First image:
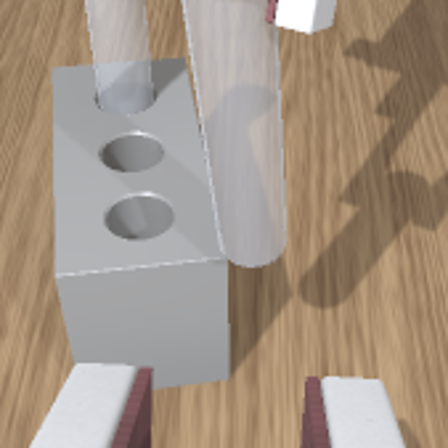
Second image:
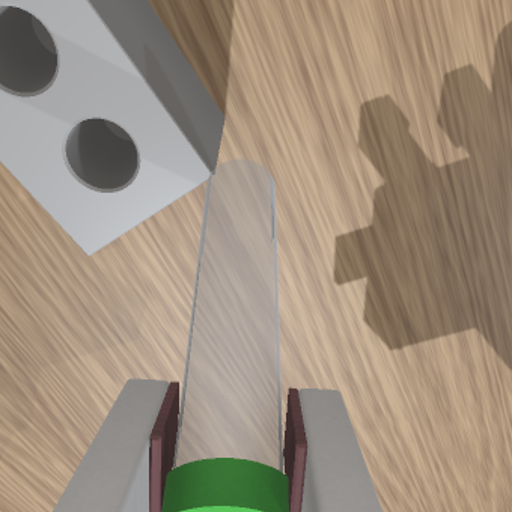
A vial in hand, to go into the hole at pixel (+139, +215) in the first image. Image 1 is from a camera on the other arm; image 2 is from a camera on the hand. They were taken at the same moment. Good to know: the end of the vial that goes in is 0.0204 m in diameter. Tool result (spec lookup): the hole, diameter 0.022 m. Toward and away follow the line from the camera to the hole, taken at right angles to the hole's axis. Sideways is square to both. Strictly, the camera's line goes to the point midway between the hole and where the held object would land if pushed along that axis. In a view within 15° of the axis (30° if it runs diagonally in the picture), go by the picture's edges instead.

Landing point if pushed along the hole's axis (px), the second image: (241, 175)
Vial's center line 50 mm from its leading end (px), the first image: (241, 120)
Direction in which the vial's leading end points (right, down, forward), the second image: [0.01, -0.73, 0.68]
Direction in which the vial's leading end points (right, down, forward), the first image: [0.05, 0.56, 0.83]
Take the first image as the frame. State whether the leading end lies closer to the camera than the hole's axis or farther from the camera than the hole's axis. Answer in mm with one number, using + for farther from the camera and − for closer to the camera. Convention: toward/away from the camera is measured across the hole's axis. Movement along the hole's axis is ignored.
-25.6
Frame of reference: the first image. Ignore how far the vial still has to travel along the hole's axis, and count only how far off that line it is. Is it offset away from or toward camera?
Toward
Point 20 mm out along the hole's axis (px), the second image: (84, 181)
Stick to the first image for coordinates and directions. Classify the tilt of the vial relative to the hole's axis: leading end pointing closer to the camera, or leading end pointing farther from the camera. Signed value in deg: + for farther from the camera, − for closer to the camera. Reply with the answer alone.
9.4
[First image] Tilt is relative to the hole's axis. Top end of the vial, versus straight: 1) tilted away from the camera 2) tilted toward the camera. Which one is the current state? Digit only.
2
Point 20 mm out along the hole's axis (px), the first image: (134, 166)
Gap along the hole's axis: 9.6 mm
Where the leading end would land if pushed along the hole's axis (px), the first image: (252, 264)
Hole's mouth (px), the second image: (101, 156)
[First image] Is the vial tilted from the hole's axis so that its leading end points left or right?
Right
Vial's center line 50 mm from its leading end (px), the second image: (235, 306)
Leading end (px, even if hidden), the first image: (253, 241)
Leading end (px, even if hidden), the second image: (240, 188)
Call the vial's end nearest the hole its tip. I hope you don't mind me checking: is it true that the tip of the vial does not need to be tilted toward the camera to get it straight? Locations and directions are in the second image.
Yes
